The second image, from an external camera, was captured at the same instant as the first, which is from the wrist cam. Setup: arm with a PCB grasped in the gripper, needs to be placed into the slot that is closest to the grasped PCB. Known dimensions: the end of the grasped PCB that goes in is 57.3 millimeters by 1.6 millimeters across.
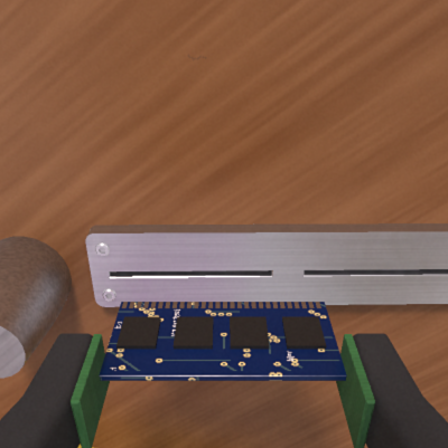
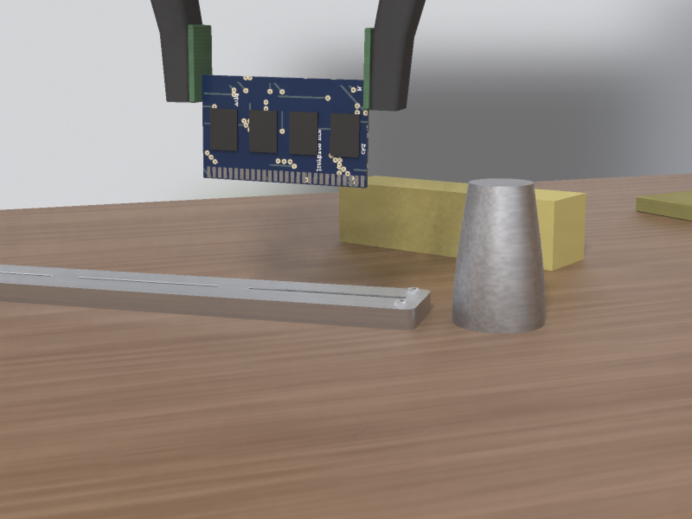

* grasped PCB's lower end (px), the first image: (222, 303)
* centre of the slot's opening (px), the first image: (191, 274)
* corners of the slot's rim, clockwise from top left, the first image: (110, 272), (271, 270), (270, 276), (111, 277)
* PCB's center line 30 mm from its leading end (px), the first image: (222, 367)
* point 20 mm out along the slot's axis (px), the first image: (190, 303)
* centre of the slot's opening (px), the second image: (324, 292)
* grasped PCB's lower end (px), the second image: (283, 182)
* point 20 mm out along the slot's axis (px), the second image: (323, 236)
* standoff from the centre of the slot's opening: 39.7 mm
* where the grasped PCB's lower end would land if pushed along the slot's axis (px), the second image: (286, 298)
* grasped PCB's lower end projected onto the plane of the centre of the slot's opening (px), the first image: (218, 243)
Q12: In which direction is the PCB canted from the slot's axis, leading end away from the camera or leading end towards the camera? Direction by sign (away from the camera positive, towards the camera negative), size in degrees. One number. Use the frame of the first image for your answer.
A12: 0.9
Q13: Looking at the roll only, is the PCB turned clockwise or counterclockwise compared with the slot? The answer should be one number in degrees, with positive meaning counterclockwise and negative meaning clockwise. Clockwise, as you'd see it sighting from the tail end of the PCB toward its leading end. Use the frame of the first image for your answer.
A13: 0.5
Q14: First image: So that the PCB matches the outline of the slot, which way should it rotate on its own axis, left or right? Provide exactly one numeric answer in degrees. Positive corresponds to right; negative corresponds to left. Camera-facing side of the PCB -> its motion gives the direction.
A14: 0.5
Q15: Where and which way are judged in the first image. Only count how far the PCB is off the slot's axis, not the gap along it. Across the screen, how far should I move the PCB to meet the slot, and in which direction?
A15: 9.8 mm to the left
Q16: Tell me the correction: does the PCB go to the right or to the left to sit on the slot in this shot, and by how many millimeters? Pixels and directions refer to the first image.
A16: To the left, 9.8 millimeters
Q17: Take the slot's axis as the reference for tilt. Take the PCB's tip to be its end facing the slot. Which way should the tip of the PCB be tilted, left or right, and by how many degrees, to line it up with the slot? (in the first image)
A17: Left, 2.0 degrees
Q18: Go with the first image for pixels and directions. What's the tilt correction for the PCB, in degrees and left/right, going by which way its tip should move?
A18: 2.0° left
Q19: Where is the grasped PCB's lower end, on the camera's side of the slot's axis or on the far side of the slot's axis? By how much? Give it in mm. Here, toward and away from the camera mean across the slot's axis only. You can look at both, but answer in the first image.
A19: camera's side, 11.6 mm
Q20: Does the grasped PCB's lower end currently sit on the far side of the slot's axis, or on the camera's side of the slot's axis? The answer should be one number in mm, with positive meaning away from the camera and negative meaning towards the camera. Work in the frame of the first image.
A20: -11.6
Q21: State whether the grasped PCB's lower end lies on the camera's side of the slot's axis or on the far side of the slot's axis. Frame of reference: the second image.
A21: camera's side
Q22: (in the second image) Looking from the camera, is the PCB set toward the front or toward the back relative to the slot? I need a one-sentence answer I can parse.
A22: It is set toward the front.
